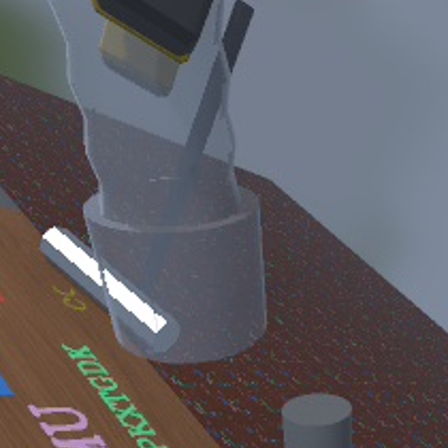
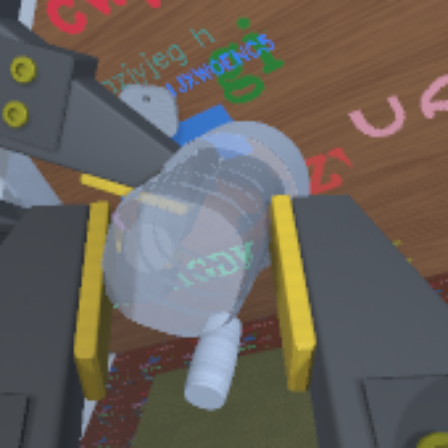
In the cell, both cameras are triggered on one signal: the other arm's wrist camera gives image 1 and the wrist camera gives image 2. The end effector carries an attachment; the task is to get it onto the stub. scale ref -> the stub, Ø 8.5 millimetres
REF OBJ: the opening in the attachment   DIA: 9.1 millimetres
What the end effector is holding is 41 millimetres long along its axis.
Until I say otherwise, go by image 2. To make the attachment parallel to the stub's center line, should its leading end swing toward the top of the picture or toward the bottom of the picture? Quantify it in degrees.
0°
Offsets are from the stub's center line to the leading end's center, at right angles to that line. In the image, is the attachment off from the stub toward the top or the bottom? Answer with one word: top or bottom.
top
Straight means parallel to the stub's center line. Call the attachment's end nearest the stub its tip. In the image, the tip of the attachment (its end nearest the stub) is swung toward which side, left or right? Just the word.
right
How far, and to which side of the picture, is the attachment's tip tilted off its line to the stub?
8° to the right
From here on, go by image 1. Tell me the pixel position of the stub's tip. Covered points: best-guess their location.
(316, 408)
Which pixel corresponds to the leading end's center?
(192, 326)
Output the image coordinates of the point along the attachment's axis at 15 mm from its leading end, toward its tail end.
(173, 203)
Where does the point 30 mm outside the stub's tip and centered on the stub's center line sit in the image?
(302, 106)
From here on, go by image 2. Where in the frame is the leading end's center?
(245, 184)
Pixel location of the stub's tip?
(147, 248)
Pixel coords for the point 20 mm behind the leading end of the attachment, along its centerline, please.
(217, 215)
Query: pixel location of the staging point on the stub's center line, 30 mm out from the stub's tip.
(108, 314)
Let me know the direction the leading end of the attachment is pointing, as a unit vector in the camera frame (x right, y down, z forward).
[0.22, -0.26, 0.94]
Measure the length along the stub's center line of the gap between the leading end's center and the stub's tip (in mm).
6.2
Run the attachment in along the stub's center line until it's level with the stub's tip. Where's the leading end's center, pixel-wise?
(246, 177)
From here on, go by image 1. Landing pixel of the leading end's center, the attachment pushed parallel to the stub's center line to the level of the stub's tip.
(200, 370)
